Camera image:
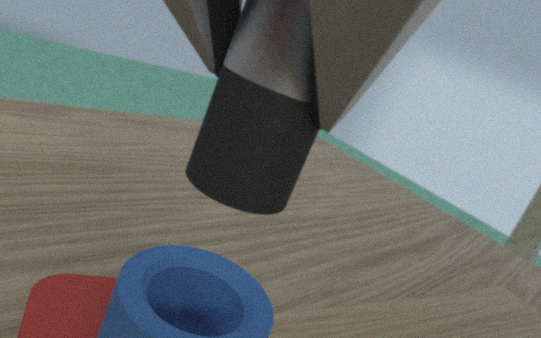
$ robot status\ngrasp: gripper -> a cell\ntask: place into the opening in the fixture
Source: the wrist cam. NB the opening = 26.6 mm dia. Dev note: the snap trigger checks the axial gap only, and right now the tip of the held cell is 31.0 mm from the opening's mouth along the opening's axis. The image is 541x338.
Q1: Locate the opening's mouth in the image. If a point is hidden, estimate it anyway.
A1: (199, 292)

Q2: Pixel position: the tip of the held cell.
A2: (236, 187)

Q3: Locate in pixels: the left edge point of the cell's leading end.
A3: (186, 167)

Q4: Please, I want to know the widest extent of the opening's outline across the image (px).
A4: 102 px

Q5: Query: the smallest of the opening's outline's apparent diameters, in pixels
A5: 63 px

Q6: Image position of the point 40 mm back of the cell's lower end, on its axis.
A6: (298, 29)

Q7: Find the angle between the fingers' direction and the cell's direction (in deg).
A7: 36.6 degrees

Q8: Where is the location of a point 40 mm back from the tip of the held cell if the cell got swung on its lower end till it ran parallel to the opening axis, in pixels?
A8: (298, 29)

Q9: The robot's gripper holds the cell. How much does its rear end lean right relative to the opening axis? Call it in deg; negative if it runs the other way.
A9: 0.0

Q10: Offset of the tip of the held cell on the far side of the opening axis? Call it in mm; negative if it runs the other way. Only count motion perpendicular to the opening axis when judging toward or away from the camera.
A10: 1

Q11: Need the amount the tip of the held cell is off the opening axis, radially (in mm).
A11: 1 mm
